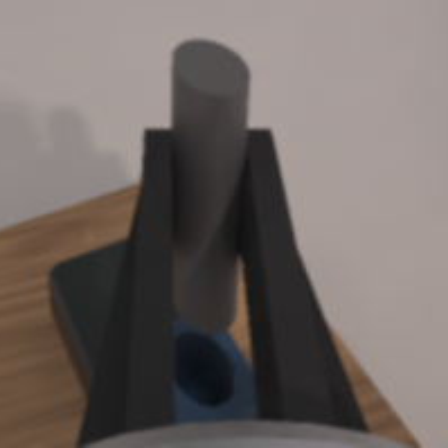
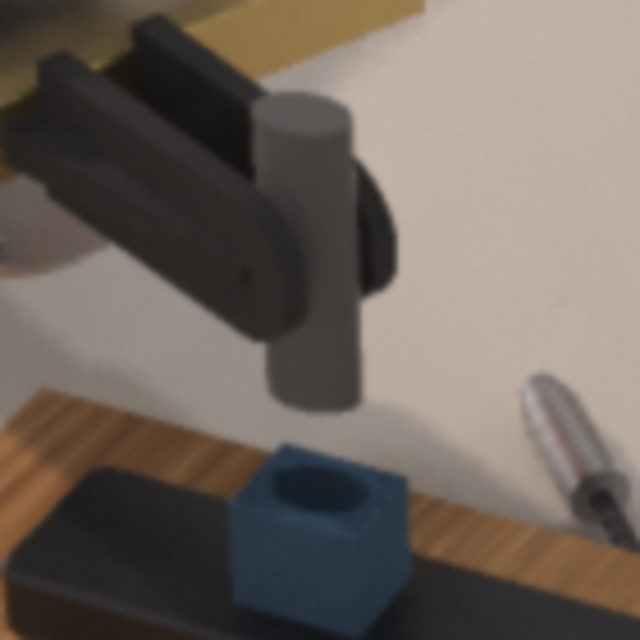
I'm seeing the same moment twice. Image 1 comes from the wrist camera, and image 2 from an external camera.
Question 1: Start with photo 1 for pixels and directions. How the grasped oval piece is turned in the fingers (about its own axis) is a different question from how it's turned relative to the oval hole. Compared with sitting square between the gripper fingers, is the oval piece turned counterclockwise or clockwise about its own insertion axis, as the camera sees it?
Counterclockwise
